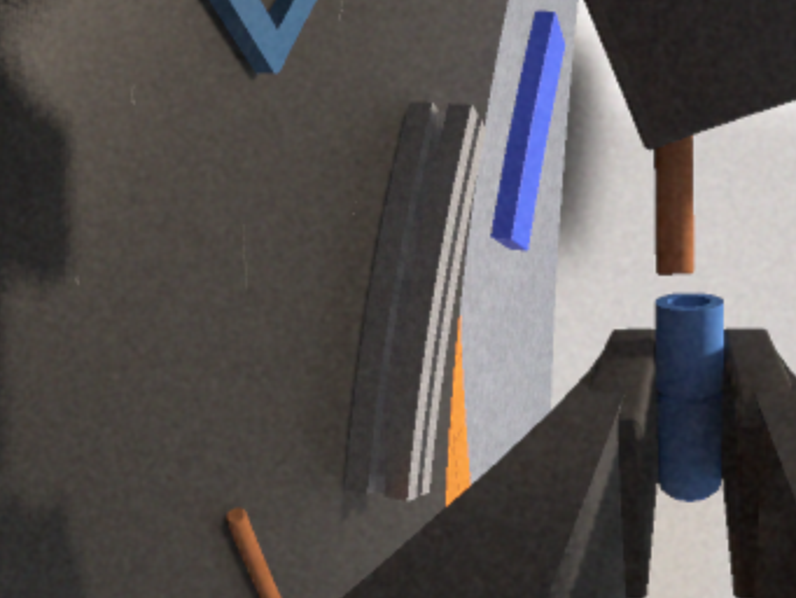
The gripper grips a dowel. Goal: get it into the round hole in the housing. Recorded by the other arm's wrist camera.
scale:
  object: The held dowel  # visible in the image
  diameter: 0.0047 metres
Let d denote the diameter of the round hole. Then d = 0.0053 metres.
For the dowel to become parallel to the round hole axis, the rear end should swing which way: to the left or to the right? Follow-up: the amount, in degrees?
0°
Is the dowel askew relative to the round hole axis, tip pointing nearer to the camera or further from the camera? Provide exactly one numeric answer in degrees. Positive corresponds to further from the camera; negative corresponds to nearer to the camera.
-12
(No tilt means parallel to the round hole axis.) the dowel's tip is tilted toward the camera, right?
yes
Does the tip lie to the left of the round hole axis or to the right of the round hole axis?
Left
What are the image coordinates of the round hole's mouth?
(689, 301)
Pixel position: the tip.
(675, 274)
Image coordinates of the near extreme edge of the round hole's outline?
(689, 306)
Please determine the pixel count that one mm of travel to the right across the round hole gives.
8.2
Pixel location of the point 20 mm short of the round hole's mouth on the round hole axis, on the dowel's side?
(688, 135)
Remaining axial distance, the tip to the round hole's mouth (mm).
3 mm
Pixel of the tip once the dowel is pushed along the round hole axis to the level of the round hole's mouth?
(675, 301)
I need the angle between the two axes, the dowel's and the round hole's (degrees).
12
